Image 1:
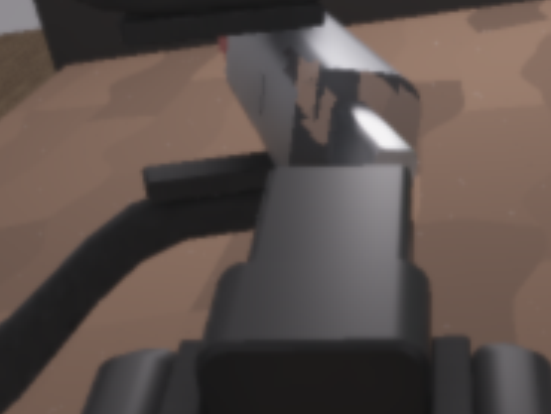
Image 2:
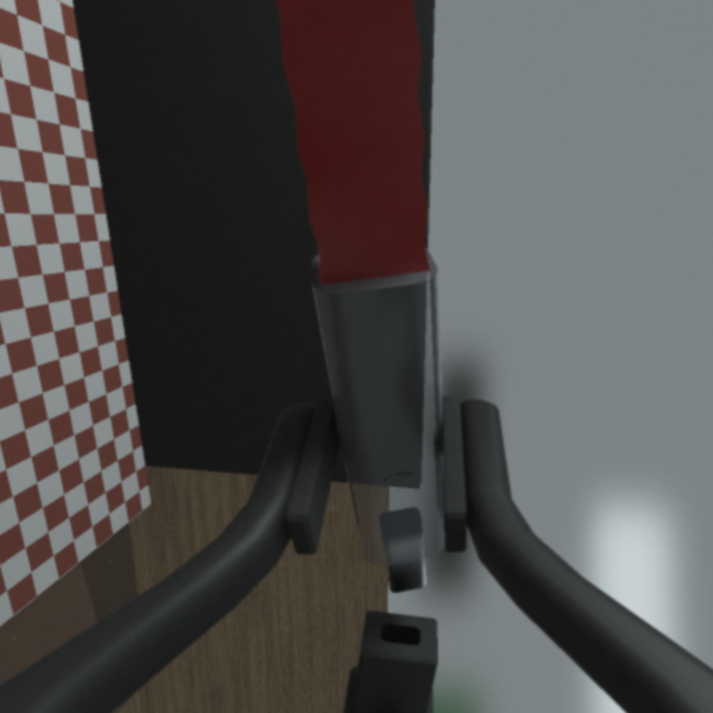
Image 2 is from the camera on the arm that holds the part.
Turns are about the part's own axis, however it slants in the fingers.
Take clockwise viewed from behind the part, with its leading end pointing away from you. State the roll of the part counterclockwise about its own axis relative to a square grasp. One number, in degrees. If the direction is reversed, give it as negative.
12.2
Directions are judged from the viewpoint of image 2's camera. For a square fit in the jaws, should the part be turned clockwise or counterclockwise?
clockwise
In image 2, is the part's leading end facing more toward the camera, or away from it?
away
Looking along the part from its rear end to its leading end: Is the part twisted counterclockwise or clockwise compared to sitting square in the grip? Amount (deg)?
counterclockwise, 12.2 degrees
